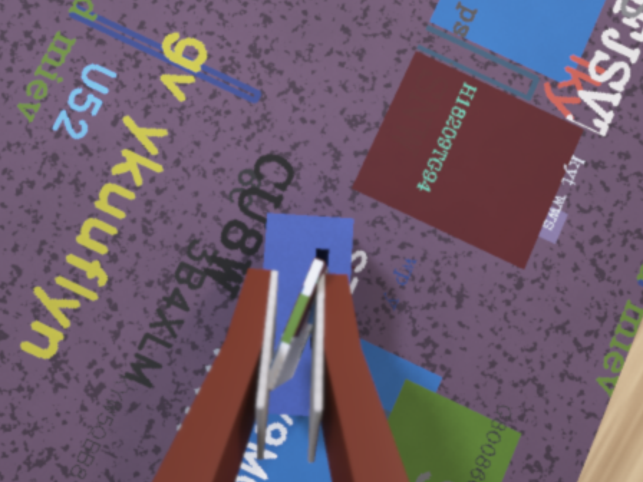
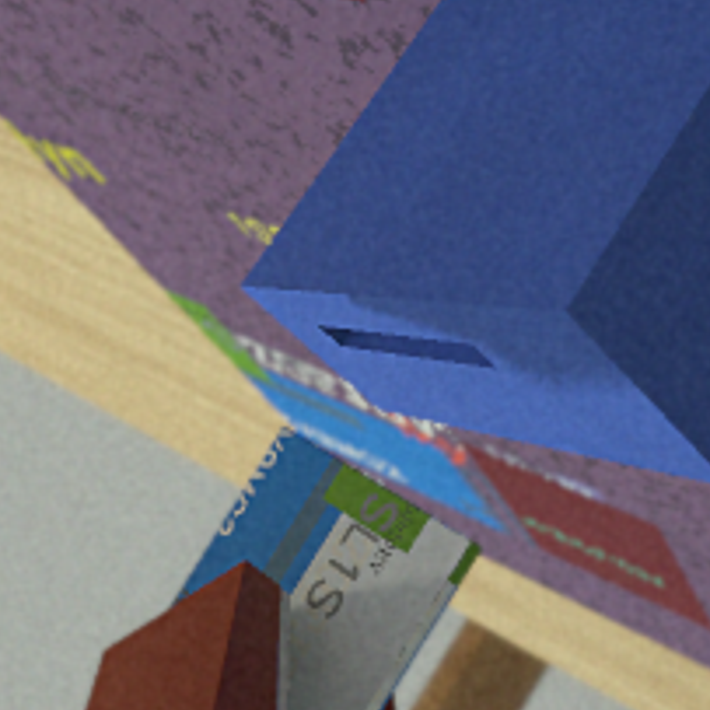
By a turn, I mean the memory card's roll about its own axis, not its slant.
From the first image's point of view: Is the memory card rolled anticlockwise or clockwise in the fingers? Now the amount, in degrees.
clockwise, 19 degrees
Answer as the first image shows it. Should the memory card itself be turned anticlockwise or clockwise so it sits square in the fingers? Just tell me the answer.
anticlockwise
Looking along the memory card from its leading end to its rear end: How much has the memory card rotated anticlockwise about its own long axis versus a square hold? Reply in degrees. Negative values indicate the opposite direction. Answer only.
19
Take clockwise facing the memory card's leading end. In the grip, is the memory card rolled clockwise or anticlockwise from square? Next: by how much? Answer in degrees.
anticlockwise, 19 degrees
